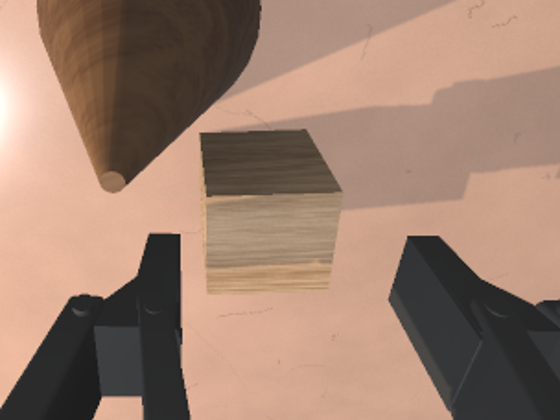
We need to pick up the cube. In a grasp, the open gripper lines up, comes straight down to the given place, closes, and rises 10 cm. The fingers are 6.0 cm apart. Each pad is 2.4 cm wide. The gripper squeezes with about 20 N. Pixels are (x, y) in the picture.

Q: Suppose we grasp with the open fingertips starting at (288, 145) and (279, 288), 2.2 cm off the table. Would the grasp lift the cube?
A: Yes
